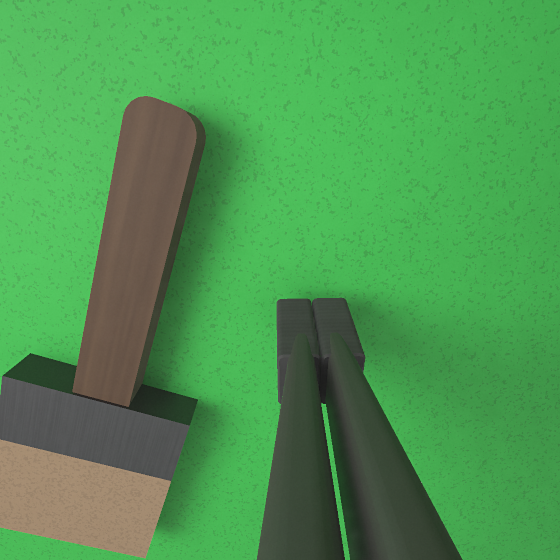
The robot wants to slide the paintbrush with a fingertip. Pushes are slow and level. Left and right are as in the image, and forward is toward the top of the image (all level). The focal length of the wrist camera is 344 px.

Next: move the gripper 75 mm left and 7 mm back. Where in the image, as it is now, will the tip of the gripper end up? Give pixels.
(74, 340)

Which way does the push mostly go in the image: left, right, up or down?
left

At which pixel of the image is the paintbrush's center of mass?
(104, 407)

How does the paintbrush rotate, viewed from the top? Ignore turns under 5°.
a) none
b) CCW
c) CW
b
